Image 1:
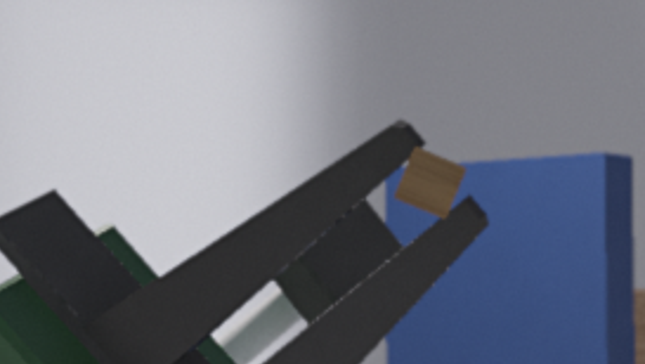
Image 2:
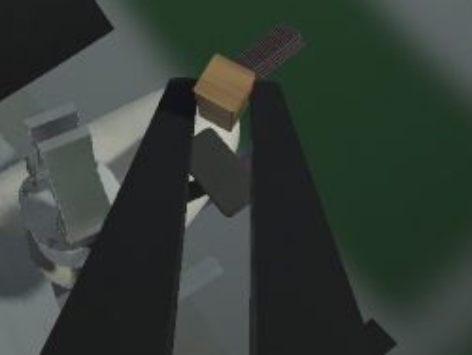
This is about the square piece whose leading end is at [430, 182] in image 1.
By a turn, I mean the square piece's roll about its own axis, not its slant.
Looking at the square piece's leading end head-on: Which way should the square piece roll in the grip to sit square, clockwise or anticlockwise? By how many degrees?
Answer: 27.2° clockwise
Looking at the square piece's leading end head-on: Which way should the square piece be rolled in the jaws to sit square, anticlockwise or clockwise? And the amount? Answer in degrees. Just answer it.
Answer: 27.2° clockwise
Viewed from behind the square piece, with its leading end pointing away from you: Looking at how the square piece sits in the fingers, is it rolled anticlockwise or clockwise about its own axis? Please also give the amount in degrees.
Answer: 27.2° clockwise
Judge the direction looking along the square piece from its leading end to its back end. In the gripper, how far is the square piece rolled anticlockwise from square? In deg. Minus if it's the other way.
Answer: 27.2
